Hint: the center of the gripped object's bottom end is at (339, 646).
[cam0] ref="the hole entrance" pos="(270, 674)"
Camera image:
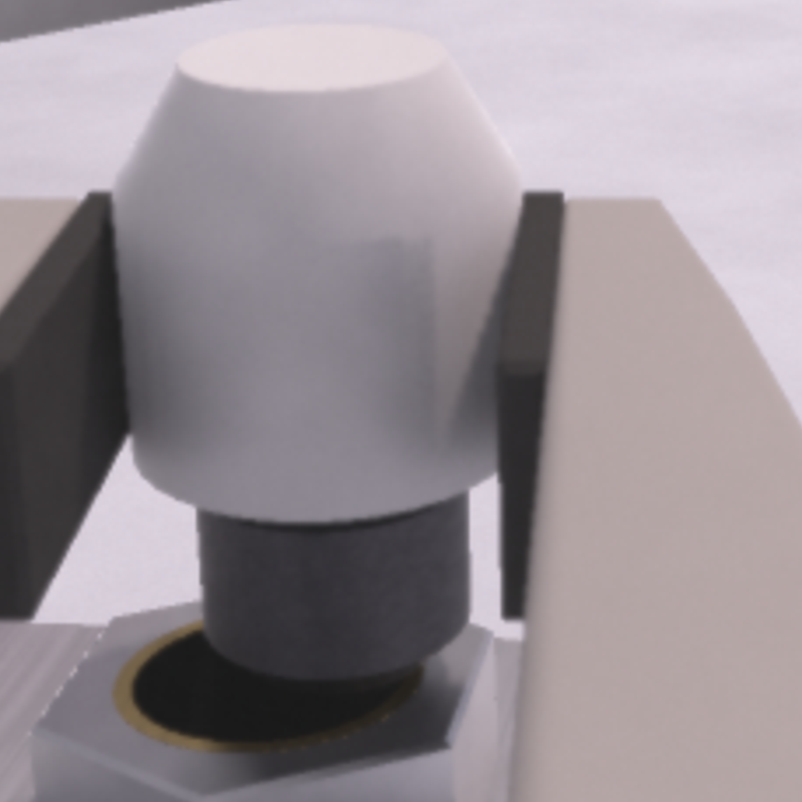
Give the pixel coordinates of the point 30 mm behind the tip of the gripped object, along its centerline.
(318, 174)
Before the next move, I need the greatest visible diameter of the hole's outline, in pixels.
277 px
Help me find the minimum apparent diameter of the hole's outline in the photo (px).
127 px
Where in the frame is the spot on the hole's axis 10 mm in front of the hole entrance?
(259, 522)
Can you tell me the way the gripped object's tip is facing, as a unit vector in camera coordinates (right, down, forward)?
[0.00, 0.95, 0.31]
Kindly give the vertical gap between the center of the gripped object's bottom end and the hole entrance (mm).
1.7 mm
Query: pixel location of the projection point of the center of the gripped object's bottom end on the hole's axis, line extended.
(268, 649)
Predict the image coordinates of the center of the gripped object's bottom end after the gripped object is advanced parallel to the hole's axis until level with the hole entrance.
(341, 671)
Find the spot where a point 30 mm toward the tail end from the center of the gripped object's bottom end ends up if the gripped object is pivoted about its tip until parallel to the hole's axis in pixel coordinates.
(311, 168)
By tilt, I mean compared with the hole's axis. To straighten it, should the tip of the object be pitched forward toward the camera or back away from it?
The tip should be pitched forward toward the camera.
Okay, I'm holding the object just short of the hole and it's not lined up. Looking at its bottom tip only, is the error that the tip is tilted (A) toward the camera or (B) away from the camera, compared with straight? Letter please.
B
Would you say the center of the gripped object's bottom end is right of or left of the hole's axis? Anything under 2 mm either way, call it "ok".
right
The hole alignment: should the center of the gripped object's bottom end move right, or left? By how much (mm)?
left, 4.3 mm
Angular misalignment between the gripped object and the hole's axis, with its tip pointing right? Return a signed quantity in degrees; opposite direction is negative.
-1
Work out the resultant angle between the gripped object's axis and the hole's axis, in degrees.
3 degrees
